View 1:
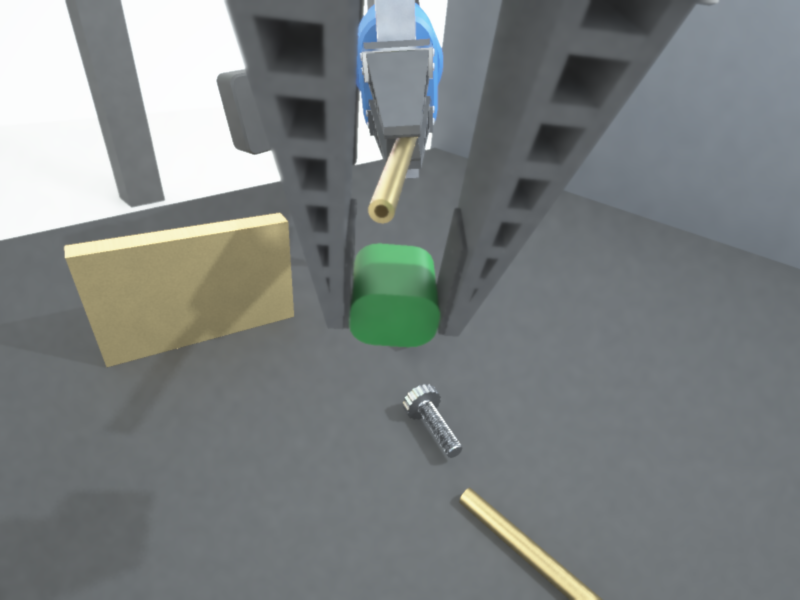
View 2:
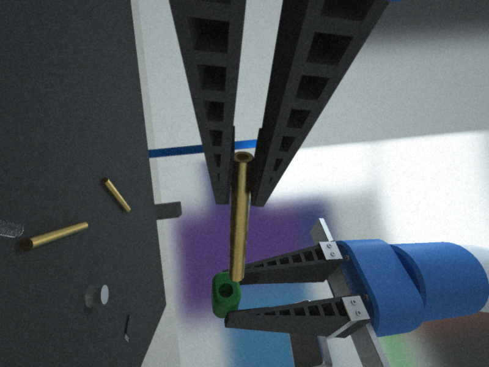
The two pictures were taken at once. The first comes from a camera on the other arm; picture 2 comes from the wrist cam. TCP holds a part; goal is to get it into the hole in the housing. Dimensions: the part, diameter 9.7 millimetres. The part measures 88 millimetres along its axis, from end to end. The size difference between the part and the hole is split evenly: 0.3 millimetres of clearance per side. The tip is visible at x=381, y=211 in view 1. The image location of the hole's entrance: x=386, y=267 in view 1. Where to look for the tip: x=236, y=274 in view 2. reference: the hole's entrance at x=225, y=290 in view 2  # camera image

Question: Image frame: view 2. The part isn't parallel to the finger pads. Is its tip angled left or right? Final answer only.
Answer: Right

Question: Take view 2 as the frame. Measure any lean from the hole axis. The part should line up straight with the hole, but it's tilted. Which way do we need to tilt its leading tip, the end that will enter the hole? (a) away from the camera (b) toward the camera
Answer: a

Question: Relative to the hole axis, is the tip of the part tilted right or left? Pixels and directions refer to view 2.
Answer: Right

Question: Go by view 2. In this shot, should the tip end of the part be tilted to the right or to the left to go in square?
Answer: It should be tilted to the left.
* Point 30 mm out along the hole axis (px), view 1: x=386, y=220
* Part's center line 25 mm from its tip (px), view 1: x=391, y=183
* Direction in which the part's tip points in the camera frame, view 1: [-0.13, 0.61, -0.78]
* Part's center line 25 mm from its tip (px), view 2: x=237, y=249
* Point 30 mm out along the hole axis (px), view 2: x=228, y=270
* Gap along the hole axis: 28.1 mm
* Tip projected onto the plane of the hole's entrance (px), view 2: x=232, y=292
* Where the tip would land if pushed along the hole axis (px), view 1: x=380, y=255
